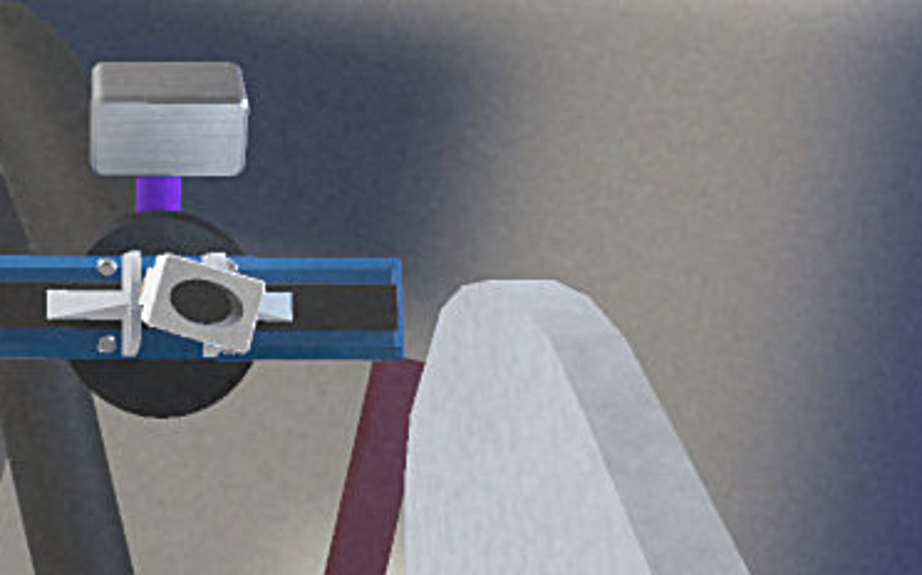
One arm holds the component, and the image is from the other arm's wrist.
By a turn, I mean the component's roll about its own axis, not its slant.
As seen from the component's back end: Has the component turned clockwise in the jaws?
No
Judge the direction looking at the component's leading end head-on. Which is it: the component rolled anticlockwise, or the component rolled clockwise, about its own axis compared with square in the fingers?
Clockwise
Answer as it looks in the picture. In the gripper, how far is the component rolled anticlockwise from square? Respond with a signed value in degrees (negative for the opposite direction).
-16.0
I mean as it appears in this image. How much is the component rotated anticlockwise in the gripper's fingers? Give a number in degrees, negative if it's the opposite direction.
-16.0
